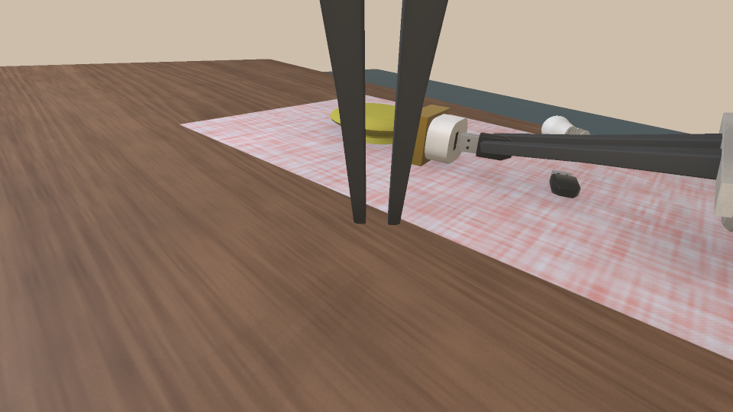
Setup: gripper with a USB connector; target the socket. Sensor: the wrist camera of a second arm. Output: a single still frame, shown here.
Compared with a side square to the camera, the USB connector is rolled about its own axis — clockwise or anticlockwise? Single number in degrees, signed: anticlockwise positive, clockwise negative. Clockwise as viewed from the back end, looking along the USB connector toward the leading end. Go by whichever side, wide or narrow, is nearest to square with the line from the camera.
23

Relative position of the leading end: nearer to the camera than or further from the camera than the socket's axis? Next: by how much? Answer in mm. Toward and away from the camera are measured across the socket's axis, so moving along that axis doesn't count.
Unclear from this view: somewhere between 14.0 mm nearer and 4.0 mm nearer. I'd look again from closer, or from another side.

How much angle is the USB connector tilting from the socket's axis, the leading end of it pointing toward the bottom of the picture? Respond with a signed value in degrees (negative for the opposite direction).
3

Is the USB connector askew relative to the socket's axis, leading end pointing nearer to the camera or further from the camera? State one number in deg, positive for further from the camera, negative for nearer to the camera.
-10

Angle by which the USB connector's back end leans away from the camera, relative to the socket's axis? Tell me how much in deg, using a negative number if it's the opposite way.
10
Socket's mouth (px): x=455, y=141
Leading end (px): x=460, y=141
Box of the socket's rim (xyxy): [452, 131, 458, 150]
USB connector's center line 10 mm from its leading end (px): x=475, y=143
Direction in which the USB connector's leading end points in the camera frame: [-0.93, -0.21, 0.30]
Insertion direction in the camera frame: [-0.85, -0.28, 0.44]
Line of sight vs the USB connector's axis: 84°
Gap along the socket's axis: 4.7 mm
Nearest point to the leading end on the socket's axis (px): x=462, y=142
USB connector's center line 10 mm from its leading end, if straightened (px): x=474, y=144
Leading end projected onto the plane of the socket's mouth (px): x=453, y=140
